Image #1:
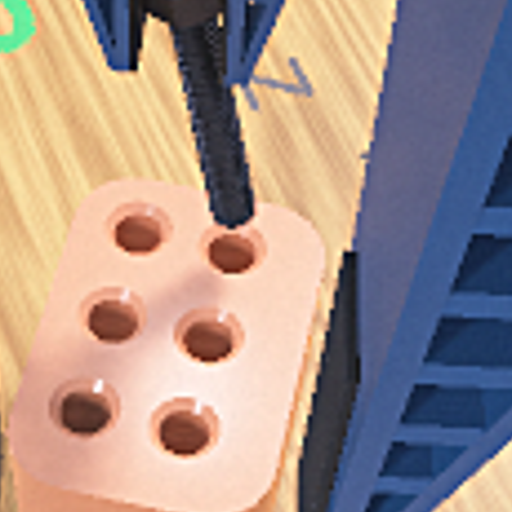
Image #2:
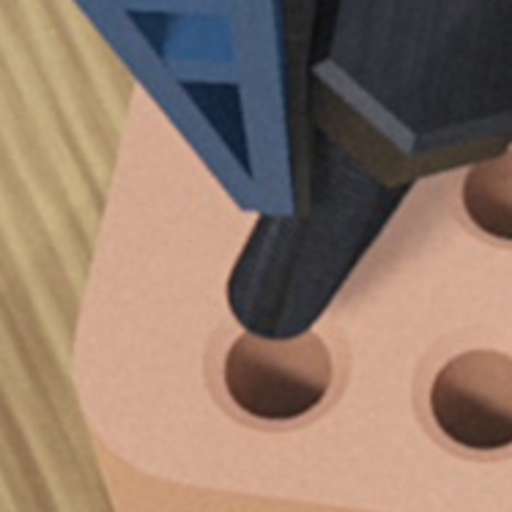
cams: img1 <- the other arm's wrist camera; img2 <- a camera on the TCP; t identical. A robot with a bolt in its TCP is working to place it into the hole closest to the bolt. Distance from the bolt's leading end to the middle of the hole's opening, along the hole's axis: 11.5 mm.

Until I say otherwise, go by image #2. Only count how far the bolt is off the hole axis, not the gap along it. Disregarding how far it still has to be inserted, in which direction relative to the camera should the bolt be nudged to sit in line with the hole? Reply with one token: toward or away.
toward
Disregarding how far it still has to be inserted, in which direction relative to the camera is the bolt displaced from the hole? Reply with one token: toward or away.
away
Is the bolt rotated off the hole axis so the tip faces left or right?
left
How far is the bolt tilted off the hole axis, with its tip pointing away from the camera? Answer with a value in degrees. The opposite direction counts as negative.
+8
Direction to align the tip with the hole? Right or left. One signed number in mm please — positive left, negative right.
0
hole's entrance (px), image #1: (232, 248)
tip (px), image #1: (234, 213)
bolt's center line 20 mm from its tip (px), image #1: (216, 125)
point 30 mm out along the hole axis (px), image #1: (241, 138)
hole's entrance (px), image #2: (277, 362)
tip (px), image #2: (275, 293)
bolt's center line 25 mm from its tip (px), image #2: (339, 188)
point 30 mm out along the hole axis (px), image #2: (263, 200)
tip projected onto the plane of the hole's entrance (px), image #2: (279, 350)
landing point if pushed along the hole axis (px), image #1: (231, 252)
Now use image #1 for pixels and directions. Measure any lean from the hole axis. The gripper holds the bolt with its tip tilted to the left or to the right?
The tip is tilted to the right.
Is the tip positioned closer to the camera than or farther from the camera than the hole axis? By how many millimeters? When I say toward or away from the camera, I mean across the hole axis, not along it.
1 mm closer
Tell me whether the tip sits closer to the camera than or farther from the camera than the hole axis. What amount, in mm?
1 mm closer
